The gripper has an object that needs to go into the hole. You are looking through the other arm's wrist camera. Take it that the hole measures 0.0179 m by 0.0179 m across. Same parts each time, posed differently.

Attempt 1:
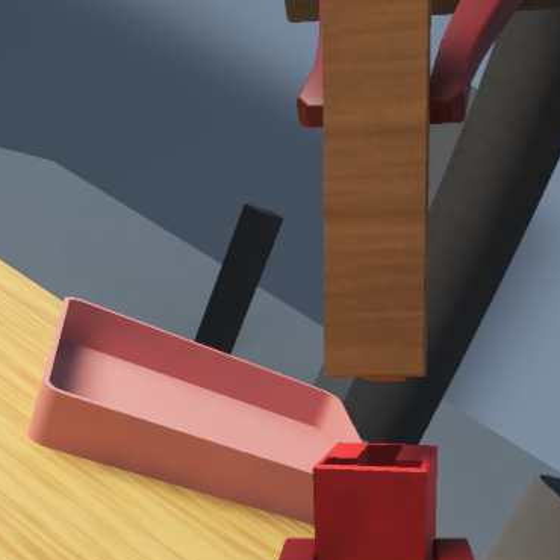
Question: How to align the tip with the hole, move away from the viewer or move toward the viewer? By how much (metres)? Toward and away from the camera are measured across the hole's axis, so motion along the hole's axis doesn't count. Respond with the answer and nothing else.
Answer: toward, 0.0033 m

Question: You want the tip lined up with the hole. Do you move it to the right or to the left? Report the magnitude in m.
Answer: left, 0.0005 m

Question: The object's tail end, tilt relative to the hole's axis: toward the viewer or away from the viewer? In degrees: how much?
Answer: away, 11°

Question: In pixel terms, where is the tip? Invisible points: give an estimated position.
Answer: (381,378)

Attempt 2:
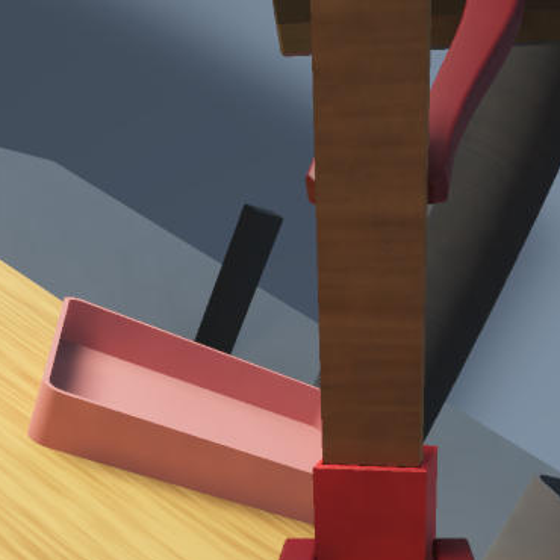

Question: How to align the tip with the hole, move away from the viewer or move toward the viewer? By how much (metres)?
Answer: 0.0000 m

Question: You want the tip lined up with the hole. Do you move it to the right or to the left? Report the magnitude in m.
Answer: 0.0000 m

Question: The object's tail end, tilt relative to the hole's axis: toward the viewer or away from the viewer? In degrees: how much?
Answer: 0°

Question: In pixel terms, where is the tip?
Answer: (378,454)

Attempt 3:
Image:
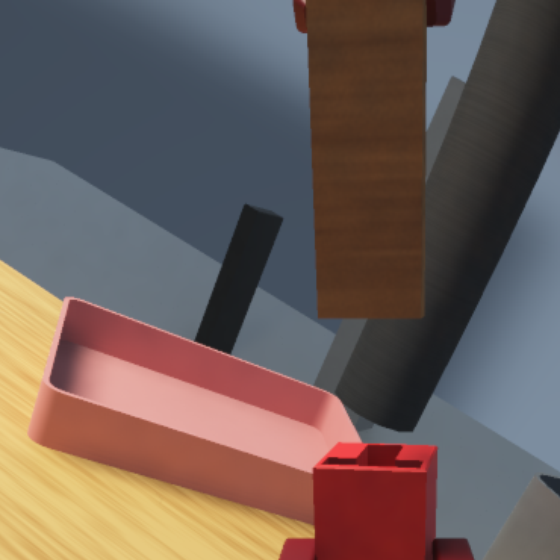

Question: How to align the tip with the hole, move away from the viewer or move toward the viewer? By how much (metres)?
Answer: toward, 0.0001 m

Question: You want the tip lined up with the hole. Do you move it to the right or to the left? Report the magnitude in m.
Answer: right, 0.0002 m

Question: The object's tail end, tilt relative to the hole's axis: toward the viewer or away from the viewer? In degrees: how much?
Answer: 0°

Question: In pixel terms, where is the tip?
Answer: (377,315)

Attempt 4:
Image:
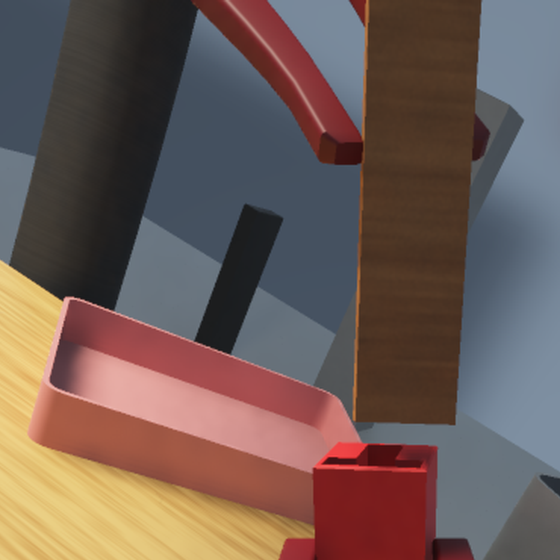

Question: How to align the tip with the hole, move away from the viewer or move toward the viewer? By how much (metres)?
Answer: away, 0.0012 m

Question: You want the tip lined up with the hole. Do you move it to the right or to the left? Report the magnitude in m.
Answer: left, 0.0037 m

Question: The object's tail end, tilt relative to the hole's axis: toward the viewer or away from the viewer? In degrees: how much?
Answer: away, 7°

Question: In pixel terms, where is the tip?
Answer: (398,419)

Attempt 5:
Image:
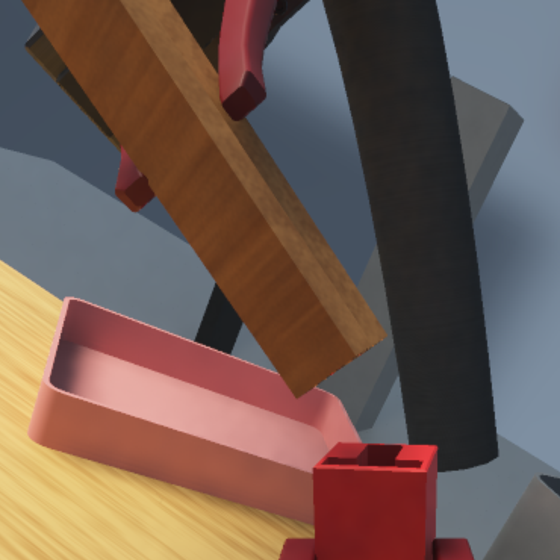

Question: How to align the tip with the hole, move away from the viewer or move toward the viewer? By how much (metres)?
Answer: toward, 0.0031 m

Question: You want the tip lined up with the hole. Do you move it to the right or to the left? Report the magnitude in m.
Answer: right, 0.0049 m

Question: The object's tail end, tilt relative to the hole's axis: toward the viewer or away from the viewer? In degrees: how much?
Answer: away, 7°

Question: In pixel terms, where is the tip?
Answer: (351,360)

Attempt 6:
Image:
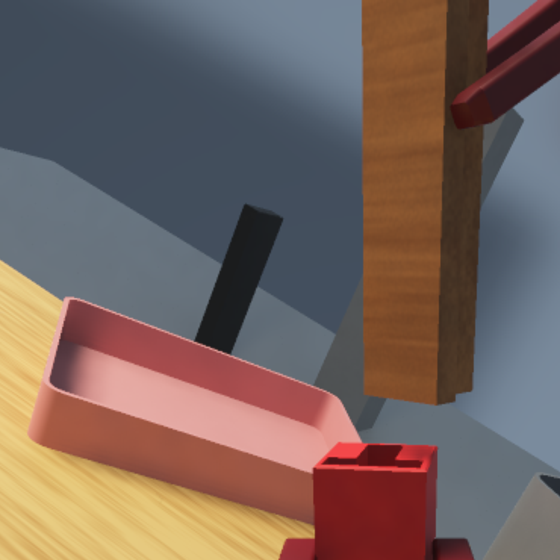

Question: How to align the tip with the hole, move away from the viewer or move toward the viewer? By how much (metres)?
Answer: toward, 0.0041 m

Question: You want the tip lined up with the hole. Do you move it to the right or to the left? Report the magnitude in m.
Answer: left, 0.0095 m

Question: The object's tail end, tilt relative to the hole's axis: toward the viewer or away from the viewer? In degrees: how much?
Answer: 0°

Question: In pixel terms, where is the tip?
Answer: (429,394)

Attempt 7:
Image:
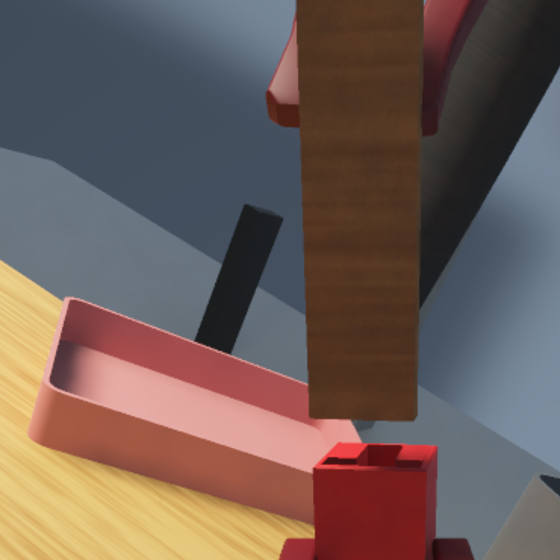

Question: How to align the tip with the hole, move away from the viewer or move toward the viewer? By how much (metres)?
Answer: away, 0.0073 m

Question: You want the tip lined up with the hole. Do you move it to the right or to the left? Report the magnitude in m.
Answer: right, 0.0015 m

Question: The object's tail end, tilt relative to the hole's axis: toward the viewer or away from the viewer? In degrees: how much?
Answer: 0°

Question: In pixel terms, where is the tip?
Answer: (370,410)

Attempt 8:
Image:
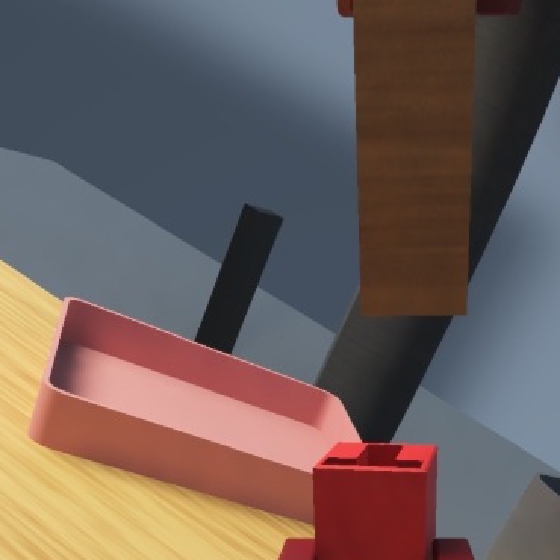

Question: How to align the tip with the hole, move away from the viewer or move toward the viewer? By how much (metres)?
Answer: away, 0.0005 m

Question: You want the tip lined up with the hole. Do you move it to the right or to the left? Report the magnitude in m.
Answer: left, 0.0064 m

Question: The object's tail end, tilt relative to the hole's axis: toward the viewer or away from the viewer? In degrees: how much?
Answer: toward, 6°

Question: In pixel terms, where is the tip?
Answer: (414,307)
